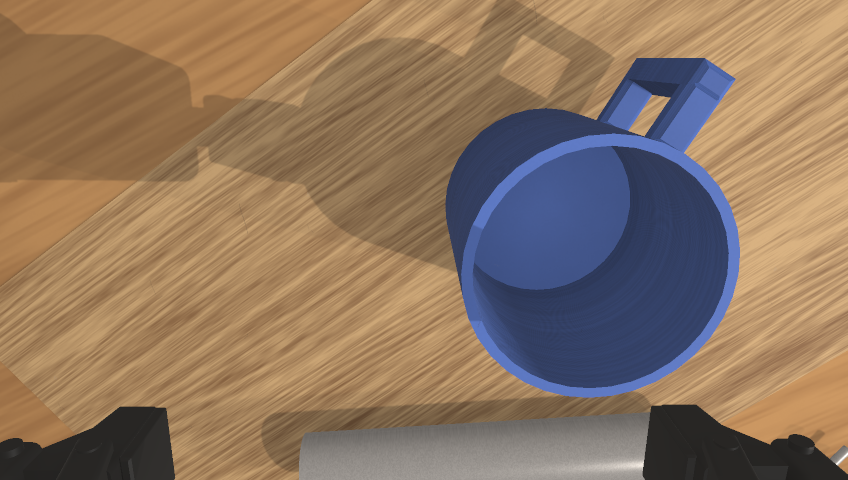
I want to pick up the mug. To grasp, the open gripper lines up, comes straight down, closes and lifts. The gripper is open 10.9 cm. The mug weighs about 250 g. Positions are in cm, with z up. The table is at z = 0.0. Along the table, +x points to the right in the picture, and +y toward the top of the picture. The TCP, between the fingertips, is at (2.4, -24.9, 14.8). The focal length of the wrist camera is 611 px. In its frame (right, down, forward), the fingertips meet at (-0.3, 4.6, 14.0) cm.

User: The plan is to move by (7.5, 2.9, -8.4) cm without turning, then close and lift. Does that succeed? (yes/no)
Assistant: no

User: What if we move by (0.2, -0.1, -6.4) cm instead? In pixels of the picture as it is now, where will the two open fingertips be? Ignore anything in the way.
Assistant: (252, 328) and (581, 328)

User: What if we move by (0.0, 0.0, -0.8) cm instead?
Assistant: (184, 422) and (633, 420)

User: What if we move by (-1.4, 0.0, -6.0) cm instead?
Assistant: (199, 330) and (536, 329)

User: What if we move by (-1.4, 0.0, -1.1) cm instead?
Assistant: (129, 416) and (572, 414)

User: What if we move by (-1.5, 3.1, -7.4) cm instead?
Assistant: (200, 226) and (530, 227)

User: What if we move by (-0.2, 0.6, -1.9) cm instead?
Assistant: (186, 378) and (611, 377)
